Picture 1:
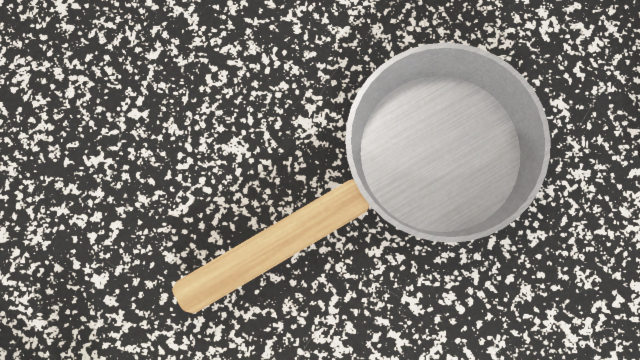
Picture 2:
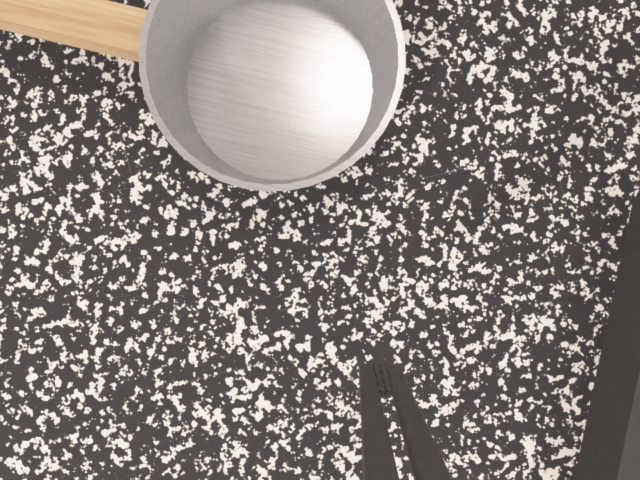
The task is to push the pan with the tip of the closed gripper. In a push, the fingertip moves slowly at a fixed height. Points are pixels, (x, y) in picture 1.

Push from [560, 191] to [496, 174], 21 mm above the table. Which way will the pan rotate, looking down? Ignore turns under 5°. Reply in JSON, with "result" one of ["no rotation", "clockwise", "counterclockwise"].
{"result": "no rotation"}
